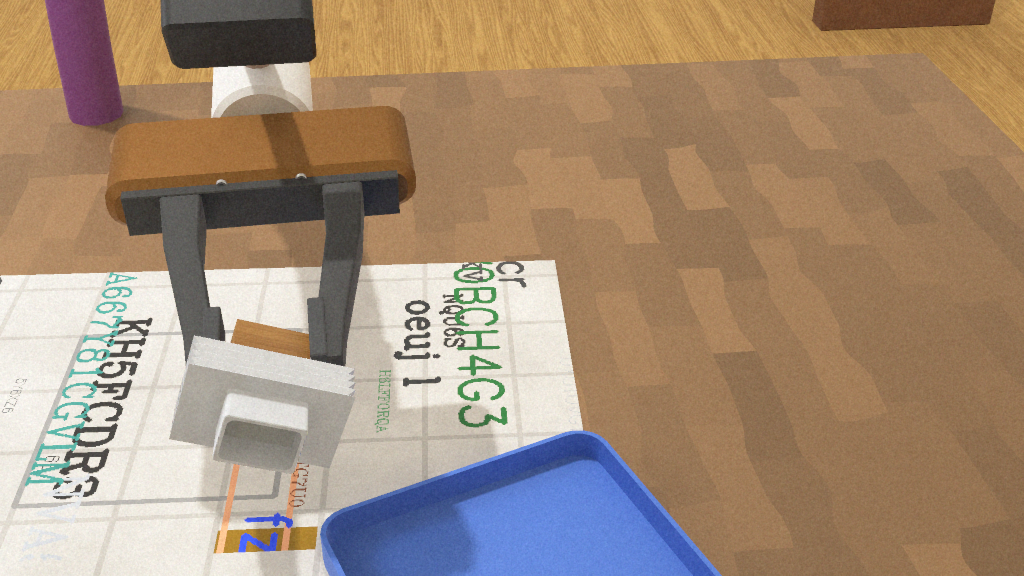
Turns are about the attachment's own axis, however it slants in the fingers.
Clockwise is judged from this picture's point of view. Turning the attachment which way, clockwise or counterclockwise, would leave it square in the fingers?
counterclockwise

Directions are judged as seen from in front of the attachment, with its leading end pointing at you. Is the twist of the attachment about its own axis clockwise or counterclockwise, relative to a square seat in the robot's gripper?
clockwise

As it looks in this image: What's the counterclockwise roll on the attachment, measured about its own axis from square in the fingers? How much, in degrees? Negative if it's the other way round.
-20
